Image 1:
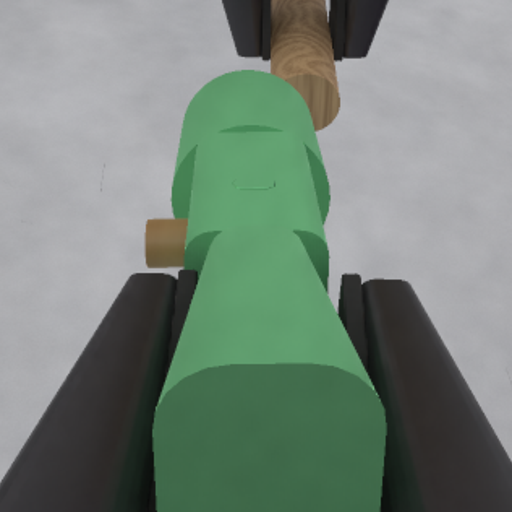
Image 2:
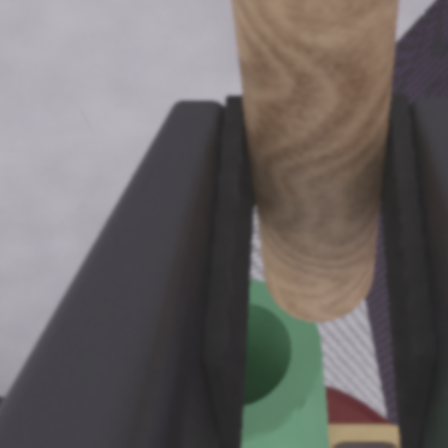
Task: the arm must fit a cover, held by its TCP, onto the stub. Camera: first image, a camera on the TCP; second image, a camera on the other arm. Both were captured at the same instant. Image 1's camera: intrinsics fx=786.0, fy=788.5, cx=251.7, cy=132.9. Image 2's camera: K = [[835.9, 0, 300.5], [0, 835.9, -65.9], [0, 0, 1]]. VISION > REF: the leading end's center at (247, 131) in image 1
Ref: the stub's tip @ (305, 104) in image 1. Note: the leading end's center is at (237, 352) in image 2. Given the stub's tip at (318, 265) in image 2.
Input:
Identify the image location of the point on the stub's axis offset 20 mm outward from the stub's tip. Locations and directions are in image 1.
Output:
(311, 182)
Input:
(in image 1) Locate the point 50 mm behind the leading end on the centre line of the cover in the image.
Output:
(258, 356)
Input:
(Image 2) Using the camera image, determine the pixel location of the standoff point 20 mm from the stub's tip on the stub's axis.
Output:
(319, 340)
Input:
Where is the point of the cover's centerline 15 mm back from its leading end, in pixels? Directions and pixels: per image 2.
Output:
(249, 427)
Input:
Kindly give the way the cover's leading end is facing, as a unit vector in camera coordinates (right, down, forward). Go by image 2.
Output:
[-0.06, -0.85, -0.53]
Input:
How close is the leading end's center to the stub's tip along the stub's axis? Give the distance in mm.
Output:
13.2 mm
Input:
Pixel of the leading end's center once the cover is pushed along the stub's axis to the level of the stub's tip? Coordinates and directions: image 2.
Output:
(226, 302)
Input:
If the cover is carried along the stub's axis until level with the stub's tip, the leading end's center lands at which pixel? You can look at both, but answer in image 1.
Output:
(249, 84)
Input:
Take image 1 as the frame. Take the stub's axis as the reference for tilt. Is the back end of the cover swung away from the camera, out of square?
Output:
No
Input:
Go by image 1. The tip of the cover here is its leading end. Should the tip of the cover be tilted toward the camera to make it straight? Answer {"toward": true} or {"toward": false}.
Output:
{"toward": true}
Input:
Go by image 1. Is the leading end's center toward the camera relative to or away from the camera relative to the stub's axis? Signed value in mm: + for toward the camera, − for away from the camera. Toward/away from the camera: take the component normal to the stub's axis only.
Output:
3.9
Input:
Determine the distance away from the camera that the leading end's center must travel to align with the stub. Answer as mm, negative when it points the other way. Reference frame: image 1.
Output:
3.9
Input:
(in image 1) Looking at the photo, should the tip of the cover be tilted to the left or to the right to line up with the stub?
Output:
To the right.
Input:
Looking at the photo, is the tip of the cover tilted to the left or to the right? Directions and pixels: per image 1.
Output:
To the left.
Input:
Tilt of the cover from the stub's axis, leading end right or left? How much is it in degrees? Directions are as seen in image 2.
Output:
left, 1°
